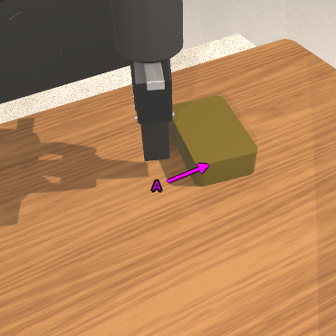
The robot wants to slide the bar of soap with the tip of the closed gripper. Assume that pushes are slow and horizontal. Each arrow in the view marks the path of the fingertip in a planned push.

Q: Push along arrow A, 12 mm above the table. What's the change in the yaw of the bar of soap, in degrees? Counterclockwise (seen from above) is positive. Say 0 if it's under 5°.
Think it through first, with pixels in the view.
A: The push goes from (168, 181) to (206, 165).
In the view, it goes mostly right.
The center of mass is at (209, 138).
The push's line passes below the center of mass.
Pushing right, below the center of mass, turns it counterclockwise.
Answer: 21
